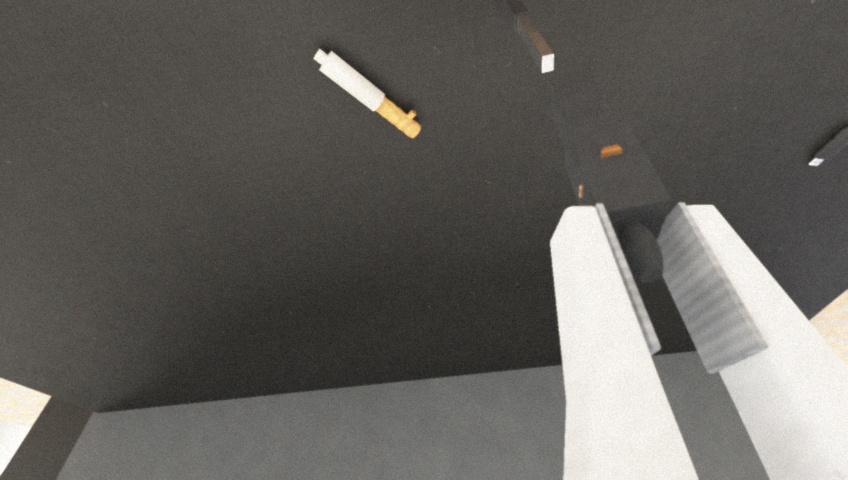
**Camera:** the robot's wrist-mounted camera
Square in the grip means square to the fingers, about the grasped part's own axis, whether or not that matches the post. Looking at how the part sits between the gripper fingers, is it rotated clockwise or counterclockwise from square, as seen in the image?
Counterclockwise

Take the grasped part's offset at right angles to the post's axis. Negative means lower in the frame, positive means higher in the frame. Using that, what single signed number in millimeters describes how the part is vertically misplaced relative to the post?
+2 mm

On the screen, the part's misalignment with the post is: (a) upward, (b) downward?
(a) upward

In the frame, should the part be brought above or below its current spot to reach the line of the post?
Below

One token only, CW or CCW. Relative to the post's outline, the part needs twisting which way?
CW

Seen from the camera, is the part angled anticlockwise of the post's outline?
Yes

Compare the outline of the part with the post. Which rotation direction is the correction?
Clockwise

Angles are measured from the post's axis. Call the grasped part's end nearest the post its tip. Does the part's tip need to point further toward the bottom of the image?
Yes

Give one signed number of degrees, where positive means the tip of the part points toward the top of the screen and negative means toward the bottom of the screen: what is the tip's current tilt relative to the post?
6

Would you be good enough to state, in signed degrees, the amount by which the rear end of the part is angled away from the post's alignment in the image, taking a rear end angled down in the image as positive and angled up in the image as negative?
+6°
